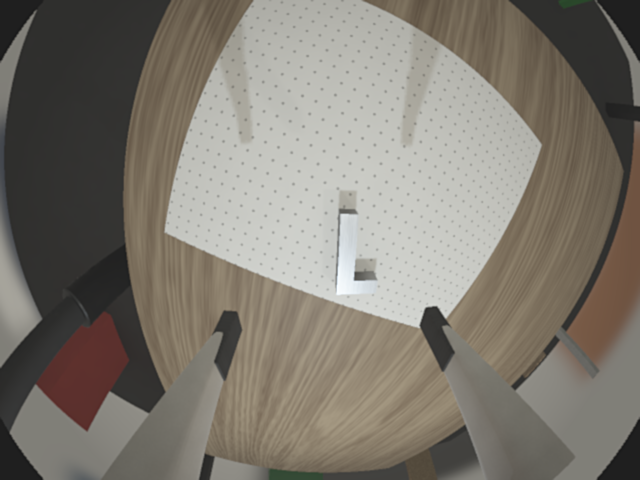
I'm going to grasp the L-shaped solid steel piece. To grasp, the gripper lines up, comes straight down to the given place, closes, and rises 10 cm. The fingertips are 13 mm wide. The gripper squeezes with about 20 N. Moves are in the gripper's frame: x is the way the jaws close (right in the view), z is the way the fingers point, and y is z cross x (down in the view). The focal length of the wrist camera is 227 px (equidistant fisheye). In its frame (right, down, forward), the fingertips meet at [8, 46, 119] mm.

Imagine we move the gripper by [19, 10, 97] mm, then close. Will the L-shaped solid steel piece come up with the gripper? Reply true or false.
true

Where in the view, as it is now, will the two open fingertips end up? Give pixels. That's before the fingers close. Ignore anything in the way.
[290, 259] and [398, 258]

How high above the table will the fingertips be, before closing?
6 mm
